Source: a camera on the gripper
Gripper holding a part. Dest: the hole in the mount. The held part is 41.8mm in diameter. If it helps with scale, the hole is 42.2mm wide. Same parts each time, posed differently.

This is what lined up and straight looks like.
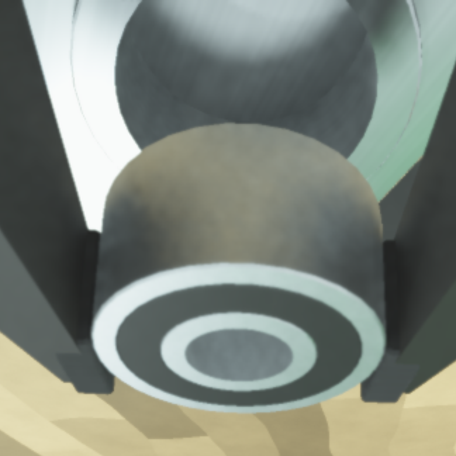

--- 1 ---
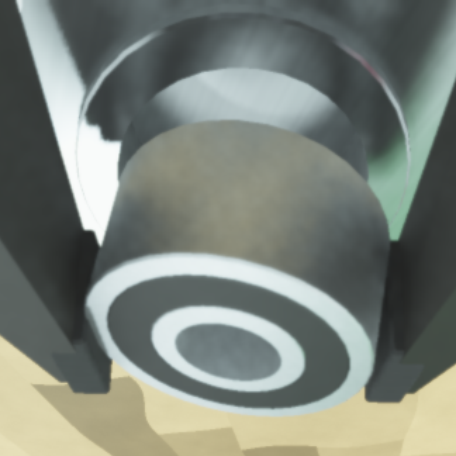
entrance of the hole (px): (242, 194)
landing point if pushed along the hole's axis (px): (253, 166)
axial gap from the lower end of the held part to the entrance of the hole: 1.5 cm

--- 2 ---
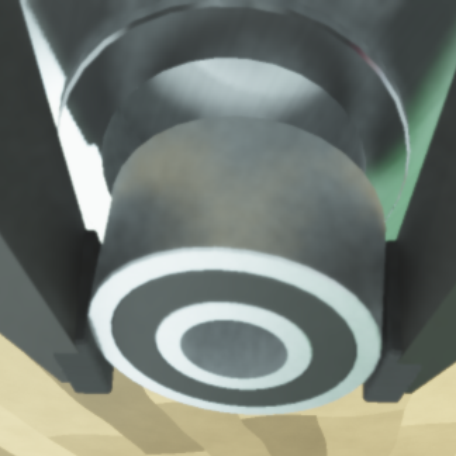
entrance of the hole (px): (233, 186)
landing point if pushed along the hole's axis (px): (248, 175)
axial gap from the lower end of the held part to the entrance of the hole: 1.2 cm

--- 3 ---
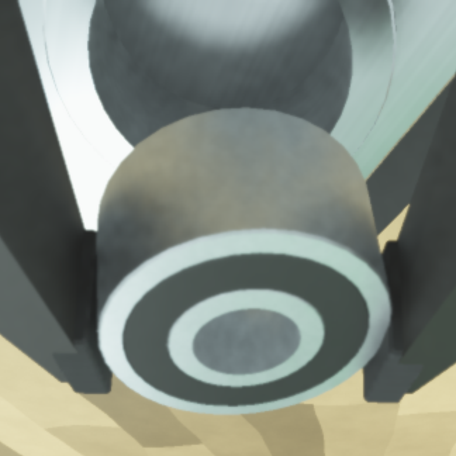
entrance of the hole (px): (221, 82)
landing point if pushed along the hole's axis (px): (238, 100)
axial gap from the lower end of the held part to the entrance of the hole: 2.8 cm

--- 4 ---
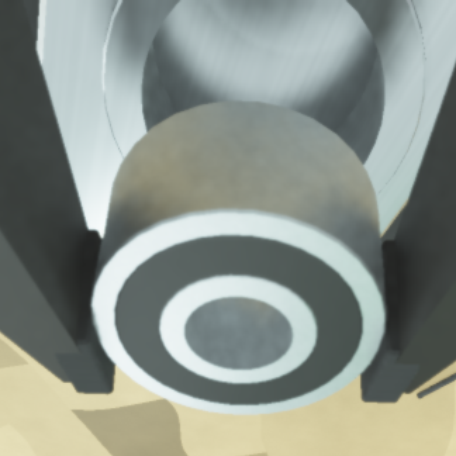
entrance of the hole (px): (262, 117)
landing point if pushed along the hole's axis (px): (249, 120)
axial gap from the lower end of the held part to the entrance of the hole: 2.9 cm

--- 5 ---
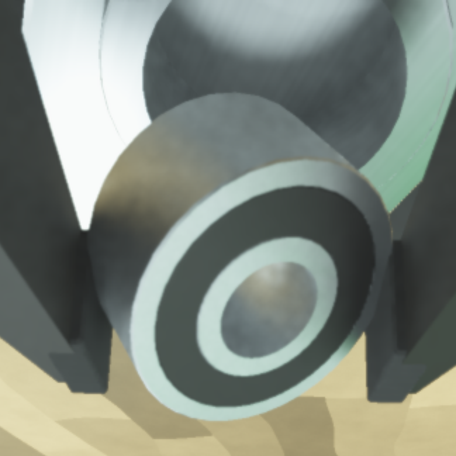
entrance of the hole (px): (273, 103)
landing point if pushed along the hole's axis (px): (219, 125)
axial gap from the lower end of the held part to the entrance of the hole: 2.3 cm

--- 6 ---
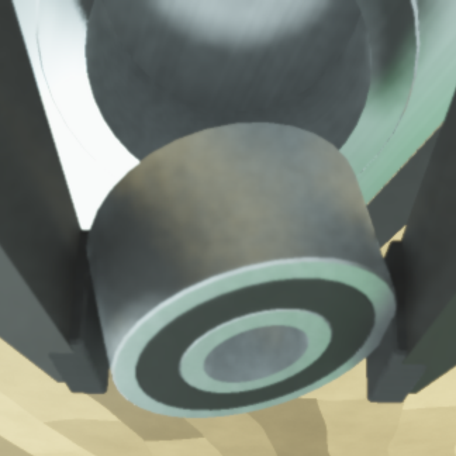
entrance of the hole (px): (228, 90)
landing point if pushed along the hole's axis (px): (229, 126)
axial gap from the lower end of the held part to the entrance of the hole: 2.2 cm
